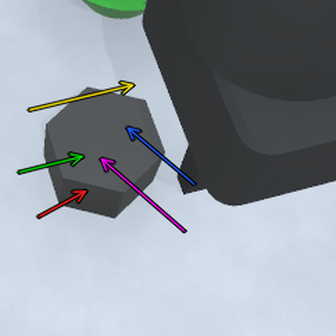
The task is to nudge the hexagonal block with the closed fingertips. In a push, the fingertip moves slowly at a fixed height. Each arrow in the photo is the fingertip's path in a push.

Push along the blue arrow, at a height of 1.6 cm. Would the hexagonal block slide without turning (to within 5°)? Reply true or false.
false
